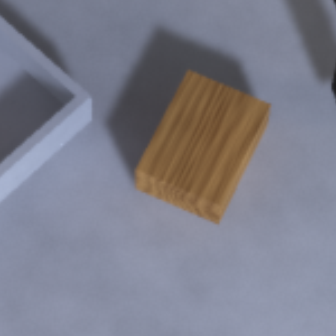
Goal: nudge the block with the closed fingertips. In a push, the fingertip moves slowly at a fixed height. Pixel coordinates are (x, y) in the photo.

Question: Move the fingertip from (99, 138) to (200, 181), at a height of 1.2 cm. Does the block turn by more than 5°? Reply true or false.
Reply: true
